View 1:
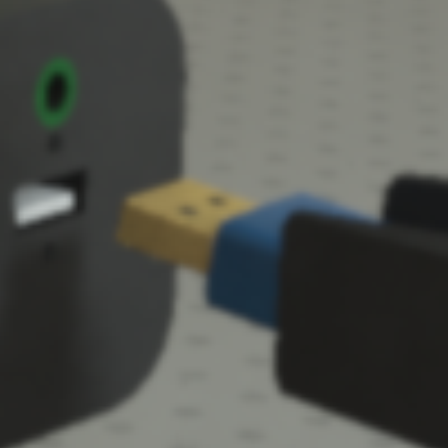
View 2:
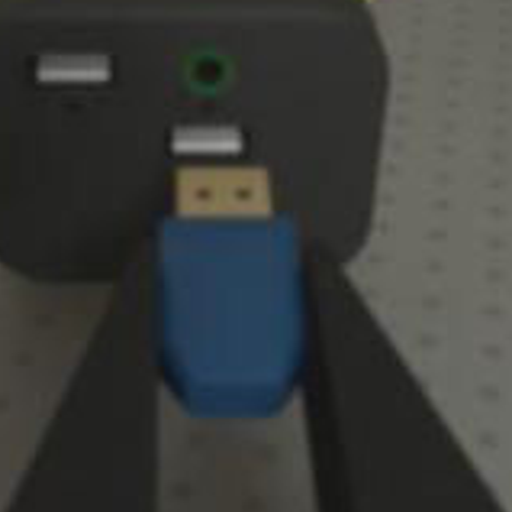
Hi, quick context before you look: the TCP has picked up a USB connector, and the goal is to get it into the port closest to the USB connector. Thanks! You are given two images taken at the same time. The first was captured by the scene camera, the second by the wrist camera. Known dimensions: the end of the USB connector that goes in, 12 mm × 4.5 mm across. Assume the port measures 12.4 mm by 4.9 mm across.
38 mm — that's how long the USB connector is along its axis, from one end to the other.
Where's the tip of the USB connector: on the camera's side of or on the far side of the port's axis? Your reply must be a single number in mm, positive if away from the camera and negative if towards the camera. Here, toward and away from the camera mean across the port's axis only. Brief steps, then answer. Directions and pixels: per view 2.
View 2: tip at [221, 179], port at [206, 143]
View 1: tip at [151, 209], port at [51, 201]
Let g be the gap along the axis, d the offset away from view 2's camera, and s the offset to the right in view 2
s ≈ 1.6 mm
In view 2 it looks 4.9 mm out along the axis: 0.5 g + 0.86 d - 0.01 s = 4.9
In view 1 it looks 9.9 mm out along the axis: 0.84 g + 0.2 d + 0.51 s = 9.9
Solving: g = 11.0 mm, d = -0.7 mm
Final answer: -0.7

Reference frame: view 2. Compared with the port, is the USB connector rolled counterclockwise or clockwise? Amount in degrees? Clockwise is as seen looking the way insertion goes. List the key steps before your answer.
Across its tip, its midline runs from [176, 179] to [265, 179]
Matched to the port, that would run from [176, 179] to [265, 179]
So it's rolled about 0°
Final answer: 0 degrees

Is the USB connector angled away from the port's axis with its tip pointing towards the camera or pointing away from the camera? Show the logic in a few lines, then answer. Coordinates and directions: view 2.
Tip at [221, 179]
30 mm back along its center line: [232, 346]
If it were straight, that would be at [231, 319]
The difference has a component of 29.1 px away from the camera
At about 6.74 px/mm, that's 29.1 / 6.74 = 4.3 mm
Its tail end leans asin(4.3 / 30) = 8° that way, so its tip points towards the camera
Final answer: towards

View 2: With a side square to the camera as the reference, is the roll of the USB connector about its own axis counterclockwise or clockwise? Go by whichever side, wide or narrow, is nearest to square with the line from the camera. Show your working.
Across its tip, its midline runs from [176, 179] to [265, 179]
Square to the camera, that would run from [176, 182] to [265, 176]
So it's rolled about 5° clockwise
Final answer: clockwise
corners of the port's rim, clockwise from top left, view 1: [16, 188], [87, 167], [85, 213], [15, 236]
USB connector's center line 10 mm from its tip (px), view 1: [235, 241]
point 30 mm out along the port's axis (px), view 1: [305, 254]
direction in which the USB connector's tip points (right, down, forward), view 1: [-0.78, -0.31, 0.54]
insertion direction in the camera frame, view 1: [-0.79, -0.17, 0.59]
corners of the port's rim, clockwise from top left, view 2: [163, 128], [250, 128], [249, 158], [163, 158]
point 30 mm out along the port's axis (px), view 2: [214, 267]
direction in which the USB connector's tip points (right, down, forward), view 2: [-0.01, -0.69, 0.72]
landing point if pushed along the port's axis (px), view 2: [218, 138]
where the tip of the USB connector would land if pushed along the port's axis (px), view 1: [60, 190]

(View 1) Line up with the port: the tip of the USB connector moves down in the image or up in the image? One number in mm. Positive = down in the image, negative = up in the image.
1.3
